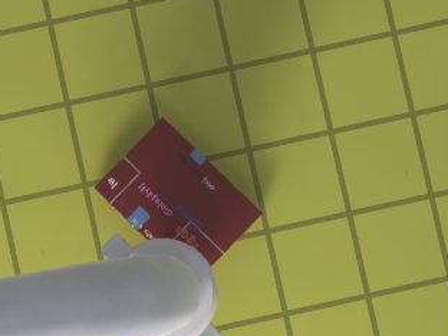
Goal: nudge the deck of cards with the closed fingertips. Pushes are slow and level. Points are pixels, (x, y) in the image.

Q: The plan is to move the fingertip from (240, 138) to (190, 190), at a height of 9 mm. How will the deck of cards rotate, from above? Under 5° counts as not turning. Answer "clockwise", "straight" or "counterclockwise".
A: straight
